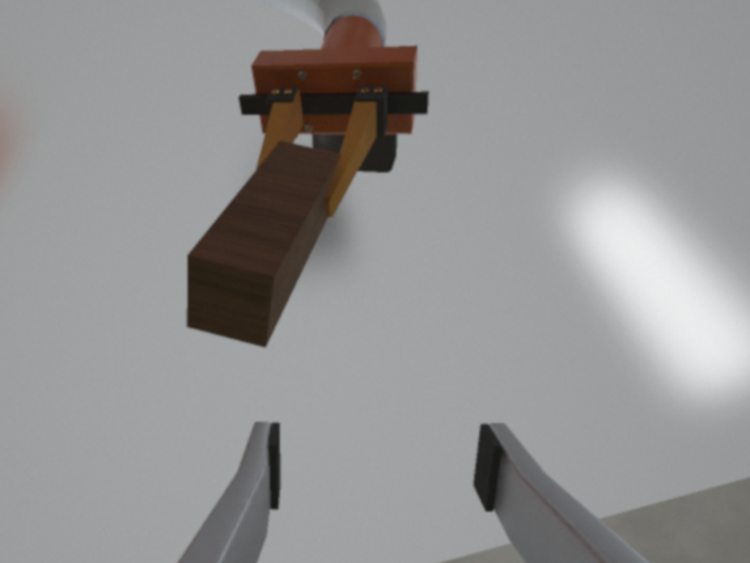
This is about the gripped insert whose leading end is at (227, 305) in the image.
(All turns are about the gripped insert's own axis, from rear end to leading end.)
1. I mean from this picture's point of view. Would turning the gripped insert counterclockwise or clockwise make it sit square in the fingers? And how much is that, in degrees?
11.7 degrees counterclockwise
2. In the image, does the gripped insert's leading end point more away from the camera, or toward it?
toward
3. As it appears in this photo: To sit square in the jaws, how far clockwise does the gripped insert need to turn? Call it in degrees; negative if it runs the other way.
-11.7
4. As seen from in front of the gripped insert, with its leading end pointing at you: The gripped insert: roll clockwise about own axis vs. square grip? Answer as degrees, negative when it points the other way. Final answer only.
11.7
